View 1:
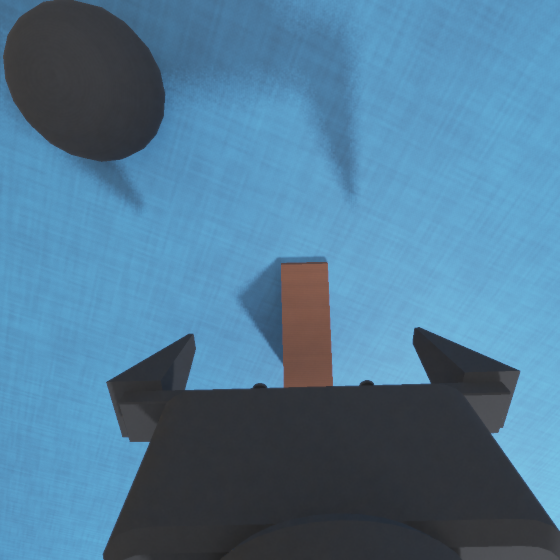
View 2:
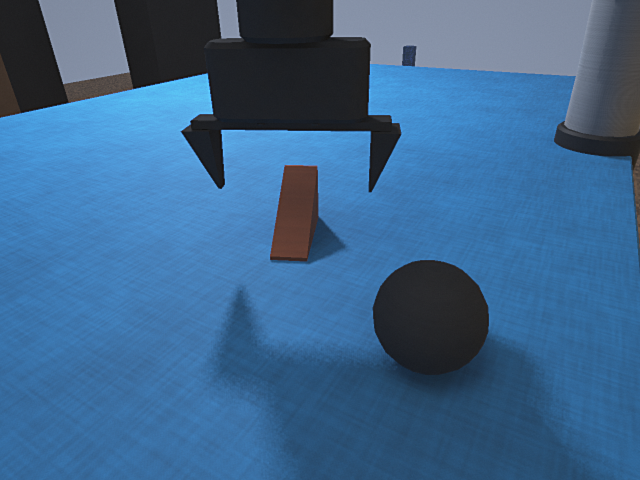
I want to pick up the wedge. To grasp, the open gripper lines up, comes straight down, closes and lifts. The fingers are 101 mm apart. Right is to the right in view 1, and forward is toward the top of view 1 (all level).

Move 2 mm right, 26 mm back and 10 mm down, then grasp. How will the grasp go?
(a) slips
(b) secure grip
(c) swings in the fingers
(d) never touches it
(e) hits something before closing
d

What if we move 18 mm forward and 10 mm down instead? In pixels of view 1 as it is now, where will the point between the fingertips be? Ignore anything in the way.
(303, 292)

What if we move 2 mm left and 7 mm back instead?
(299, 351)

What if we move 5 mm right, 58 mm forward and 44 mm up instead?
(338, 249)
